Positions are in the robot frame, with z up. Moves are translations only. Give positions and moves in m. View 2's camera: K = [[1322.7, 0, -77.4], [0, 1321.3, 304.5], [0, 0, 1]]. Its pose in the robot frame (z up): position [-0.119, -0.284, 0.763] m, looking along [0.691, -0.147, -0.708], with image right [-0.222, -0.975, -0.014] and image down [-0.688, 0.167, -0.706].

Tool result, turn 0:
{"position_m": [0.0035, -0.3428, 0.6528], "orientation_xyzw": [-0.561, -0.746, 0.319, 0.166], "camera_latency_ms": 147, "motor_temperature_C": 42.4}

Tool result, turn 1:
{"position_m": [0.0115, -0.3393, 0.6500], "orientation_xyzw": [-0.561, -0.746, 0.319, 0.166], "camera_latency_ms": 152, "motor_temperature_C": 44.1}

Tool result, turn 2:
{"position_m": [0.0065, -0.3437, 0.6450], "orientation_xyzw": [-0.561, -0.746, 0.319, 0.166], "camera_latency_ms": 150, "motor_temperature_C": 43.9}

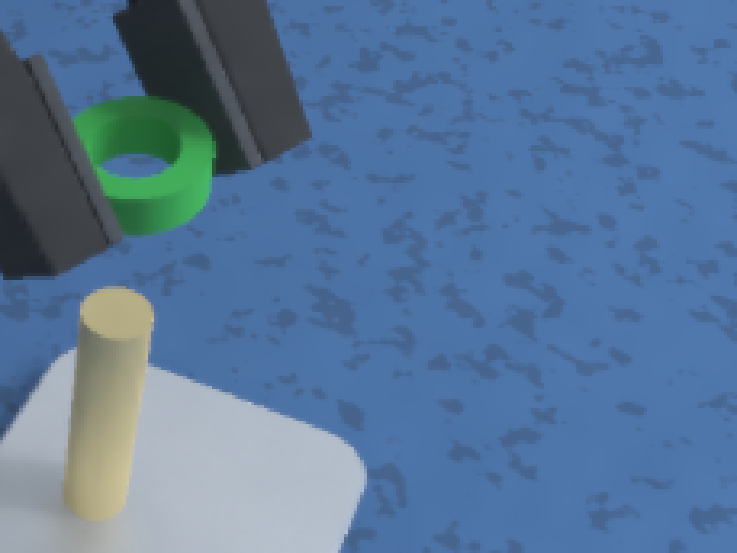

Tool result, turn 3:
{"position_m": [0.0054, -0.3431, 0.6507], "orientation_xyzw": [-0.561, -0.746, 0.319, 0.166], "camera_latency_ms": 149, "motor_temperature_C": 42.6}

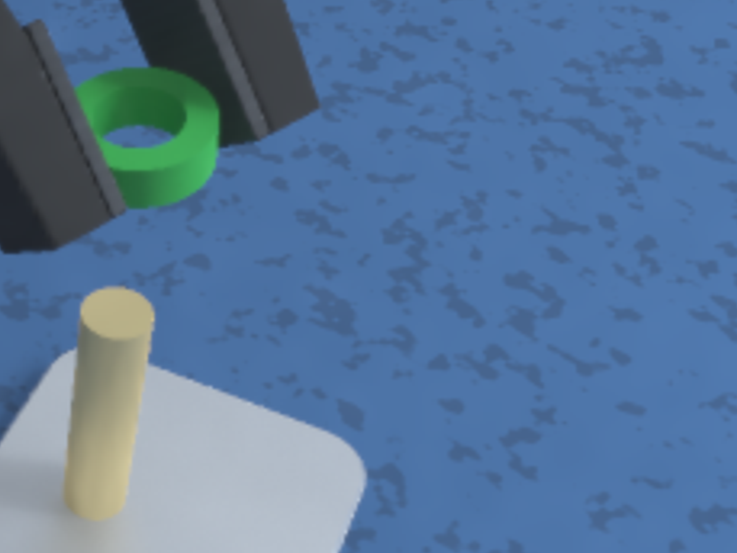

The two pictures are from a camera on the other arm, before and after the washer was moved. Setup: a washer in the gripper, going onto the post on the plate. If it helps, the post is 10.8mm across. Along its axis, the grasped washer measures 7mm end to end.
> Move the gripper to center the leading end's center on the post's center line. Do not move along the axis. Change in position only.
[-0.0014, 0.0007, 0.0000]

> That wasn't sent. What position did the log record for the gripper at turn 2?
[0.0065, -0.3437, 0.6450]

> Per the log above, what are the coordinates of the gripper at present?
[0.0054, -0.3431, 0.6507]
